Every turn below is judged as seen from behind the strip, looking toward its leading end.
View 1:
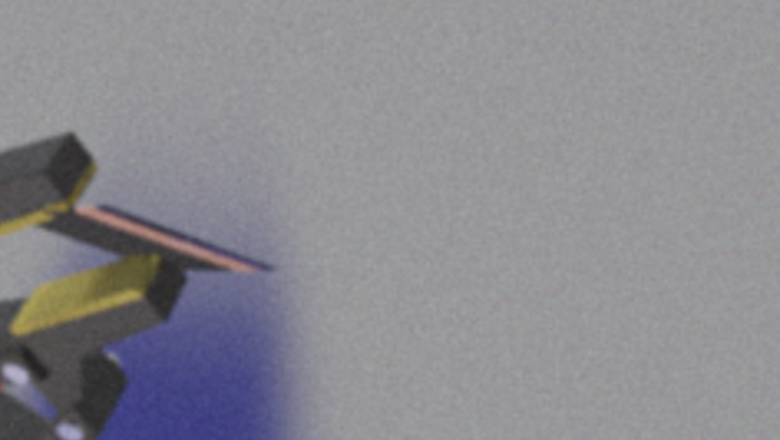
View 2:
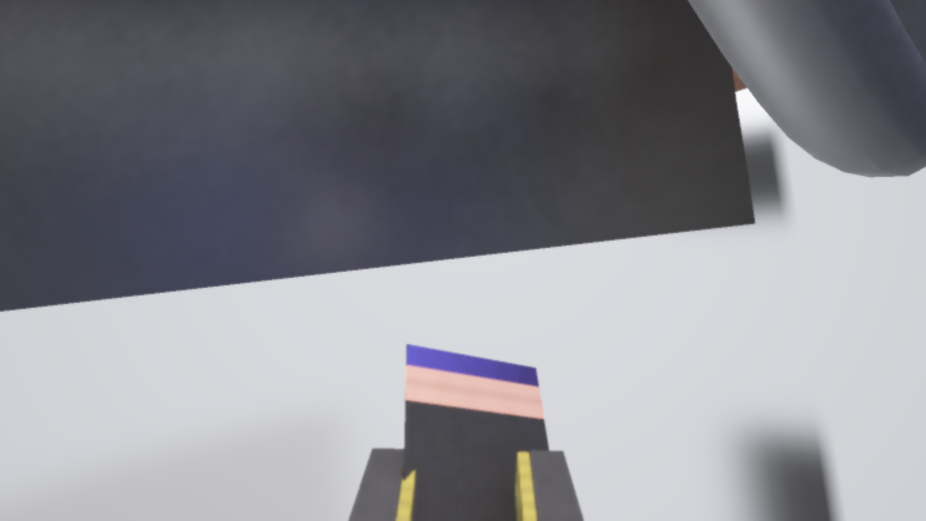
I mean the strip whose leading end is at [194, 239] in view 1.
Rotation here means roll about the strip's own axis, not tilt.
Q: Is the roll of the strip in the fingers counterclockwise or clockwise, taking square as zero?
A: Clockwise

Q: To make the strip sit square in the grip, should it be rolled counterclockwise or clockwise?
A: Counterclockwise
